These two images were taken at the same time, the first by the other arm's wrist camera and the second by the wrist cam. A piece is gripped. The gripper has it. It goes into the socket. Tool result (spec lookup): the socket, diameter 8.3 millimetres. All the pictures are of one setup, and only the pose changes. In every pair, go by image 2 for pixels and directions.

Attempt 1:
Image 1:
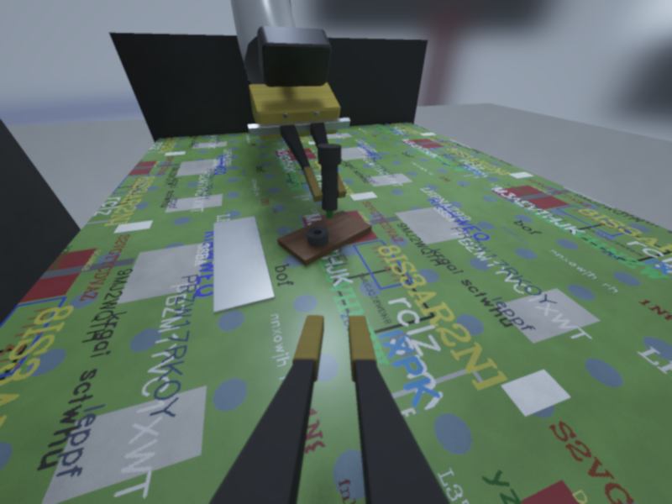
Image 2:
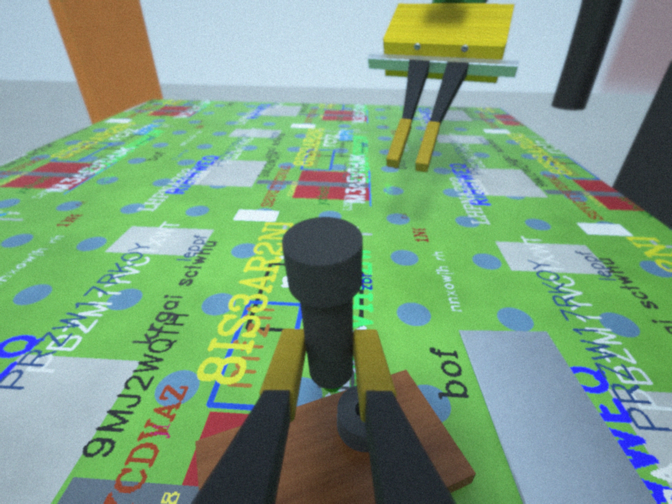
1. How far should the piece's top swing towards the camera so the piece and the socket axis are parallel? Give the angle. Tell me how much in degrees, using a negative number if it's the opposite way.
-5
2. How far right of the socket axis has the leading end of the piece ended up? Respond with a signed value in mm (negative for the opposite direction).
-12.9
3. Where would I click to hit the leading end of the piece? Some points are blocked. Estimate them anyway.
(332, 383)

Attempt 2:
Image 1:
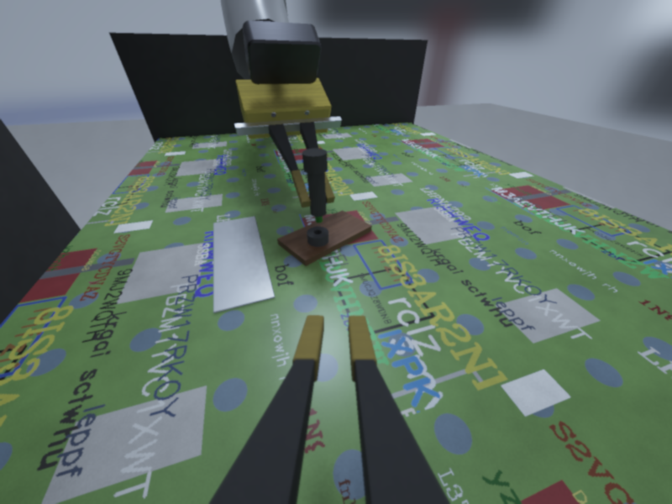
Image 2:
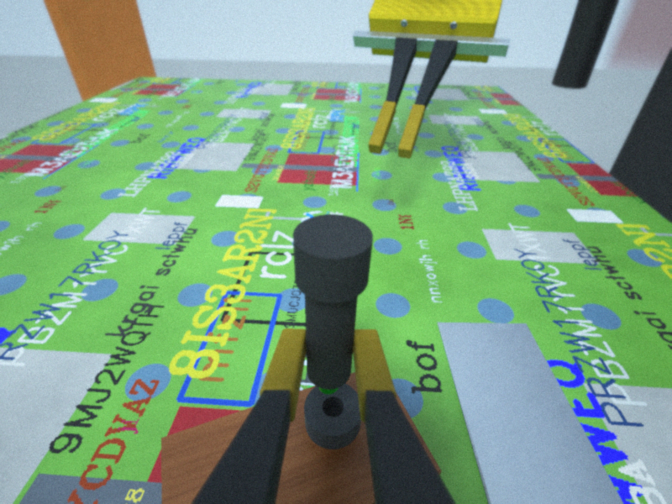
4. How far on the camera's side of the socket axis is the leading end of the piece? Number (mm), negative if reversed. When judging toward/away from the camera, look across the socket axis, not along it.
-0.8
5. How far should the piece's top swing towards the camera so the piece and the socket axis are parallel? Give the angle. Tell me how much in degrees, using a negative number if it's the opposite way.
1
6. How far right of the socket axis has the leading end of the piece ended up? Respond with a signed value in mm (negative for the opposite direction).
-1.7
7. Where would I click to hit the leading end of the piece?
(328, 385)

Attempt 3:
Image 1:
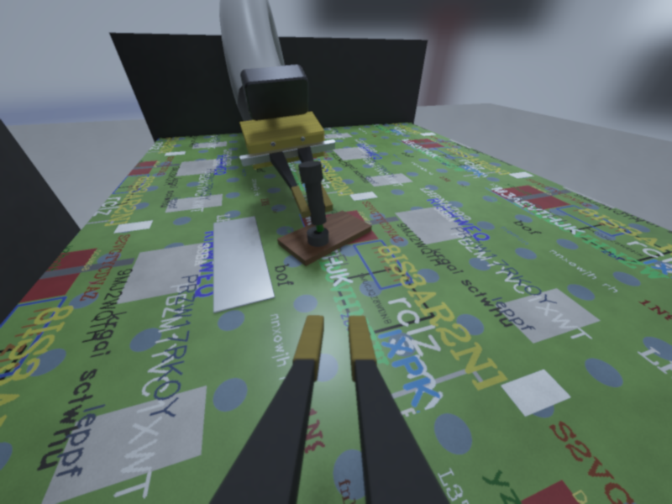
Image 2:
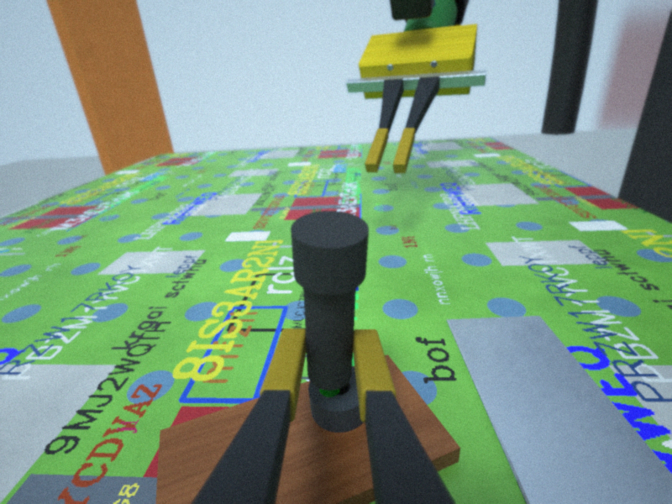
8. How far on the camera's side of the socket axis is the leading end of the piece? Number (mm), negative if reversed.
1.4
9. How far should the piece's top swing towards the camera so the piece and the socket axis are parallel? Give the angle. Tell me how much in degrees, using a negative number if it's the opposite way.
-7
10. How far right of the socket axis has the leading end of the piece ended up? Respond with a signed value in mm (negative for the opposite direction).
-3.3
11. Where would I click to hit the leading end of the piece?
(329, 388)

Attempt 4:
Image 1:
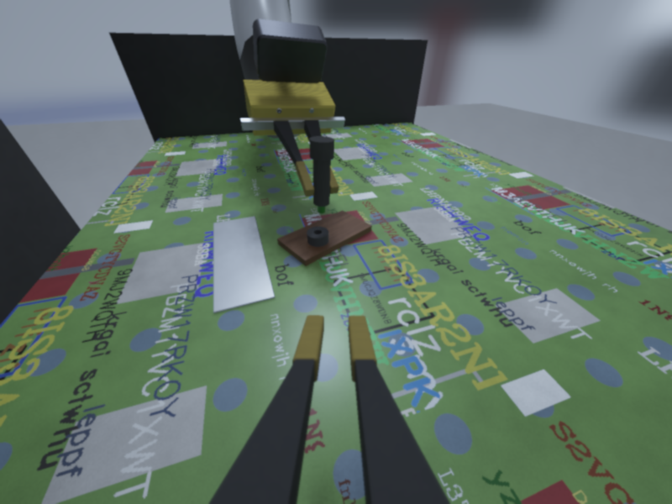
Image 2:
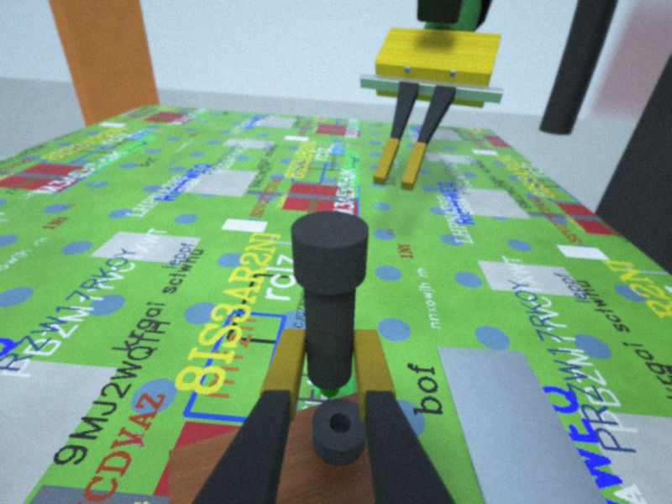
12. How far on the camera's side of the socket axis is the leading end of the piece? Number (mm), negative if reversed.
1.2
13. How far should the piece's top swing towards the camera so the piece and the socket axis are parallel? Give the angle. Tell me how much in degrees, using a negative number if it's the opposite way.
0
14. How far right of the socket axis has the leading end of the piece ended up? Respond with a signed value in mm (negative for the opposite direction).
-5.0
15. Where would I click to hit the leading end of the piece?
(329, 388)

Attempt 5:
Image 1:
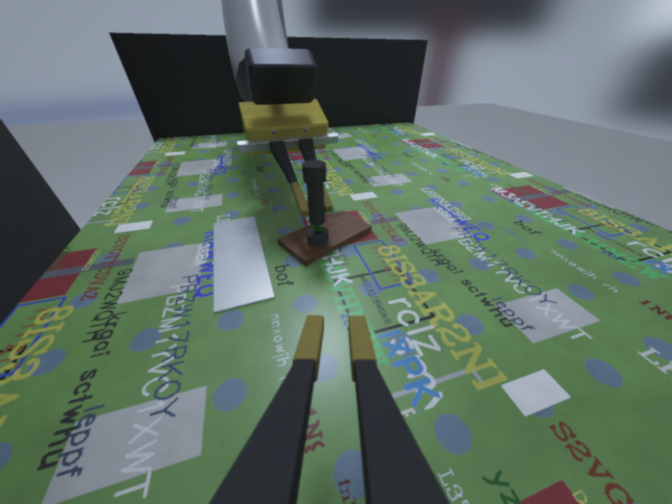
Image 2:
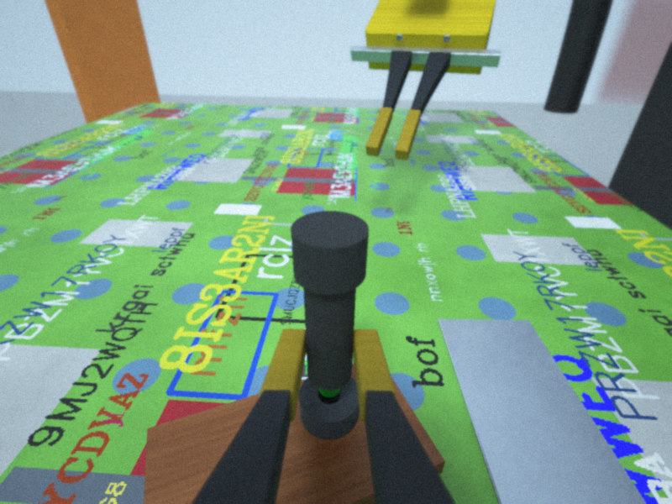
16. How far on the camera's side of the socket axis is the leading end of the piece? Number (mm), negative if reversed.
0.0
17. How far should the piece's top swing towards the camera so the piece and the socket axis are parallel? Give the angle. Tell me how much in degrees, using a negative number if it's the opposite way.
0
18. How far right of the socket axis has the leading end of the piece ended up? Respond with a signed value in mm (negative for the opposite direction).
0.0
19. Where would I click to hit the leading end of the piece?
(329, 388)
